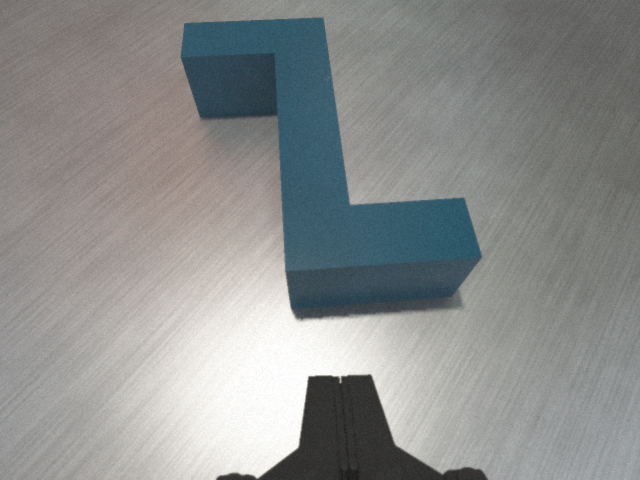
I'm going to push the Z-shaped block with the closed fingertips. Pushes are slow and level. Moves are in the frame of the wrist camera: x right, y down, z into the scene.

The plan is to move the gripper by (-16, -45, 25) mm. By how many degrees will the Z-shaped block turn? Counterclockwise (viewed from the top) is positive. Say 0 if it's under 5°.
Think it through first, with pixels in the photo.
The push goes from (339, 390) to (286, 222).
In the photo, it goes mostly up.
The center of mass is at (308, 150).
The push's line passes left of the center of mass.
Pushing up, left of the center of mass, turns it clockwise.
Answer: -6

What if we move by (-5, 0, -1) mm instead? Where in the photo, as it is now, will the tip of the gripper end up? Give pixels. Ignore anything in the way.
(319, 391)
